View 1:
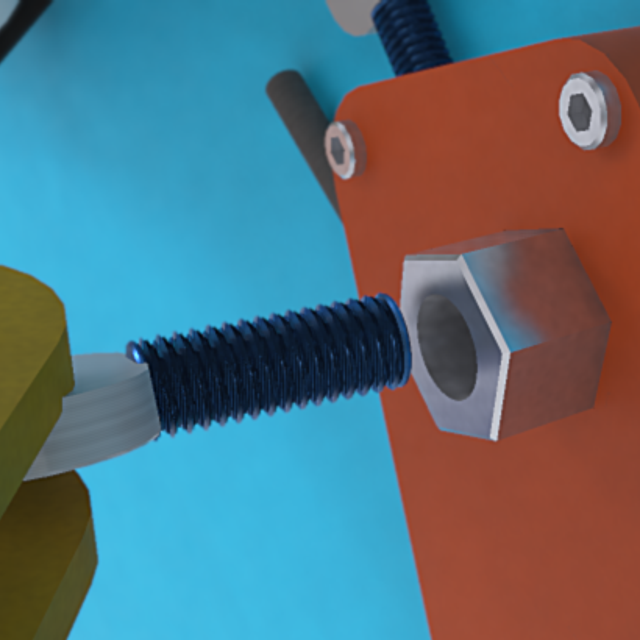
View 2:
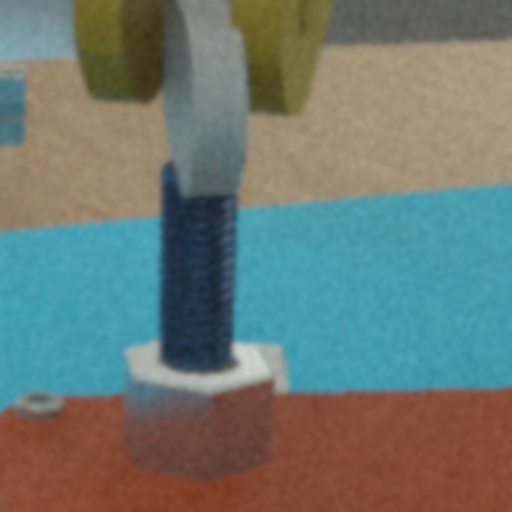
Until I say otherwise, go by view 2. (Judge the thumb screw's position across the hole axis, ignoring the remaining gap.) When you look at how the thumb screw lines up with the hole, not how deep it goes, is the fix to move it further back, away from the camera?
Yes

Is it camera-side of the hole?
Yes.

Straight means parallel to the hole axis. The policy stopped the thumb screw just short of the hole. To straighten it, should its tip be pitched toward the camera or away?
Its tip should be pitched toward the camera.
